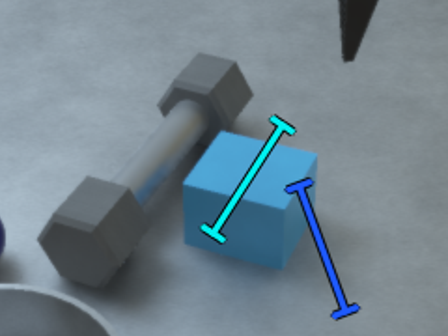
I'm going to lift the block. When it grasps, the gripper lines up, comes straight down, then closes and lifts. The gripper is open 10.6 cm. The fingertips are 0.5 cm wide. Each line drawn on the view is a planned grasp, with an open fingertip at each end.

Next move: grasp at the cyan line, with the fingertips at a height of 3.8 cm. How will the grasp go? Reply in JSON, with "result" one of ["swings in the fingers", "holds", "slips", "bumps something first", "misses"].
{"result": "holds"}
